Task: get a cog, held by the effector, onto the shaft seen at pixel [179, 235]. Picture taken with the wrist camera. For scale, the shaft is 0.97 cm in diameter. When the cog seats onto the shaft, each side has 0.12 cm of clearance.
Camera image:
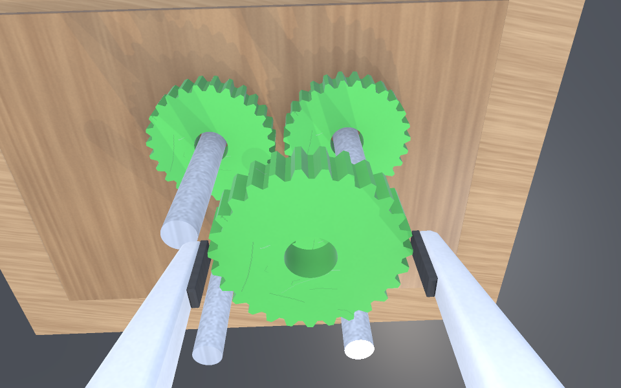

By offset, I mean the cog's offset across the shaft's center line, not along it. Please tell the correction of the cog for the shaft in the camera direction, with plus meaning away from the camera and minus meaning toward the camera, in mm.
+12.5 mm

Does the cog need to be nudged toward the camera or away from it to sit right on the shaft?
Away from it

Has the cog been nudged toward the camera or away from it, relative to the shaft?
Toward it

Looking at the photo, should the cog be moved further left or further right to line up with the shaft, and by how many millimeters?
Further left, 32.1 mm
